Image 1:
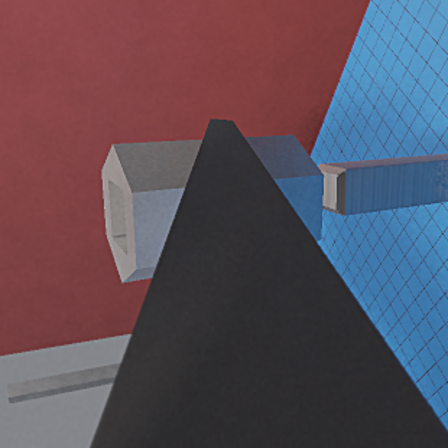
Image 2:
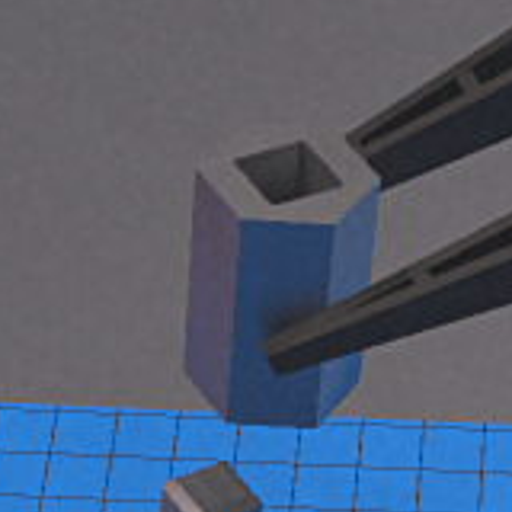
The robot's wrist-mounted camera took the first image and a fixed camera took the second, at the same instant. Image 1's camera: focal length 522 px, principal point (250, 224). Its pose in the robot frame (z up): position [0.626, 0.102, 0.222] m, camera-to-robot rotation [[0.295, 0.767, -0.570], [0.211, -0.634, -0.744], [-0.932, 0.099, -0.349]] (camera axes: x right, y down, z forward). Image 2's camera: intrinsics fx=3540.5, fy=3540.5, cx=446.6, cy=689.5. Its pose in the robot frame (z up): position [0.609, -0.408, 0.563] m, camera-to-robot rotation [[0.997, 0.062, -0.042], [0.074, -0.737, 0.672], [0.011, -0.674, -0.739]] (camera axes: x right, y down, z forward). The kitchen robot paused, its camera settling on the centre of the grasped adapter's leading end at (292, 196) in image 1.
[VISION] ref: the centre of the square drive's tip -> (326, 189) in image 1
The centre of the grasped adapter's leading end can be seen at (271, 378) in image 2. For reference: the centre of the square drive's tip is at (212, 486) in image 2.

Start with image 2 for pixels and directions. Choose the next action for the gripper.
Move the grasped adapter 8.7 mm to the left and 7.9 mm toward the viewer. Then slide it straight on.
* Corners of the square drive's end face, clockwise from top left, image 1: (316, 168), (338, 172), (337, 212), (315, 205)
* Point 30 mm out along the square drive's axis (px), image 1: (224, 200)
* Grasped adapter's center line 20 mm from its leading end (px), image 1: (214, 205)
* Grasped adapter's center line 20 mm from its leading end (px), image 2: (279, 281)
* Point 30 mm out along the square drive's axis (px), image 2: (219, 346)
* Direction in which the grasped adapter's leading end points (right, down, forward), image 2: [-0.10, 0.71, 0.70]
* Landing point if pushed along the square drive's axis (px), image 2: (266, 458)
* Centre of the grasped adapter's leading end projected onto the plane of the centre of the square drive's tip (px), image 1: (353, 189)
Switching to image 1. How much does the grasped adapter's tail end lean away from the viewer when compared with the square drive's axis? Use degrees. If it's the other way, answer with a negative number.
-1
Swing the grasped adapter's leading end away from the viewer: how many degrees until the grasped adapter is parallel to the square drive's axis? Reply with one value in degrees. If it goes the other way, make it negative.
-1
